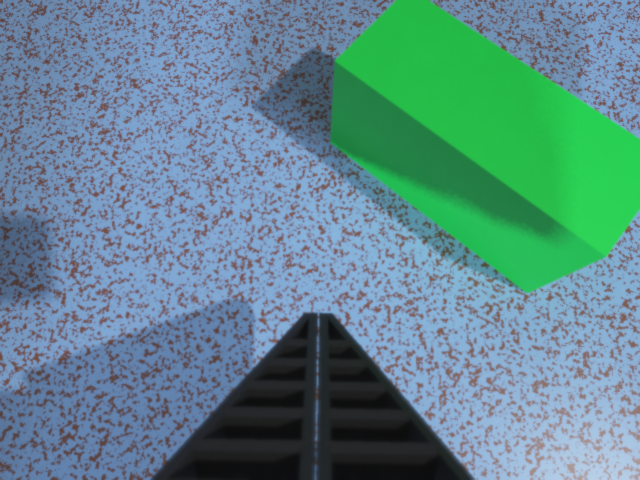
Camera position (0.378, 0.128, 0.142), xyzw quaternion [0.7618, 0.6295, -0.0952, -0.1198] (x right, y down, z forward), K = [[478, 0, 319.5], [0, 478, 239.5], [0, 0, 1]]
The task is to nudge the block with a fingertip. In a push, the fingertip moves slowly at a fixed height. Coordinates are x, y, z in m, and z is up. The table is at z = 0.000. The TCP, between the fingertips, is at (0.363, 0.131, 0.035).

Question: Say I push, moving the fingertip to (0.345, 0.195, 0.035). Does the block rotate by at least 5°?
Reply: Yes.
